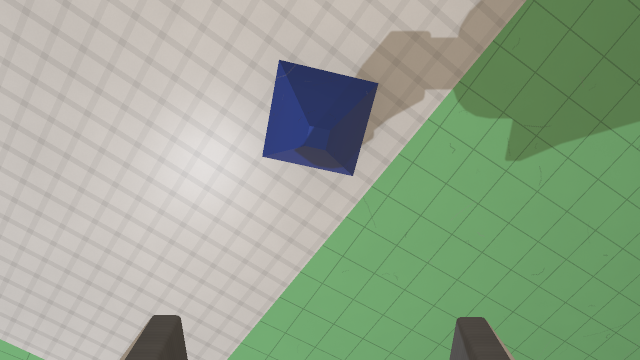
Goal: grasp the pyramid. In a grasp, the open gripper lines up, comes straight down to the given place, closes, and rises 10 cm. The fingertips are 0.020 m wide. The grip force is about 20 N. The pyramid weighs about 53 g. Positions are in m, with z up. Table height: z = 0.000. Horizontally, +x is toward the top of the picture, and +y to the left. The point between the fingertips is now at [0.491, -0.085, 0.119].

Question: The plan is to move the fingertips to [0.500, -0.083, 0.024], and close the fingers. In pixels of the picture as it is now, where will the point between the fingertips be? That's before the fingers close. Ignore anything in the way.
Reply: [316, 199]

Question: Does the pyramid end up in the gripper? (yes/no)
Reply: no

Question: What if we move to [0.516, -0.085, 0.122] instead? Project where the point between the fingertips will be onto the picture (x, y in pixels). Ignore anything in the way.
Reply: [318, 284]

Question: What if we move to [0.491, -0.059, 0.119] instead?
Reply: [235, 344]

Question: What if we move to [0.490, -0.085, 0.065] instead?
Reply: [319, 253]

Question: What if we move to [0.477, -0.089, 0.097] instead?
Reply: [328, 326]

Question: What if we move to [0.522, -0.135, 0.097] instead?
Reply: [462, 225]

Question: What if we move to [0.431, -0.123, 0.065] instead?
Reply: [390, 351]

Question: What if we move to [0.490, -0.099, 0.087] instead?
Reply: [352, 282]
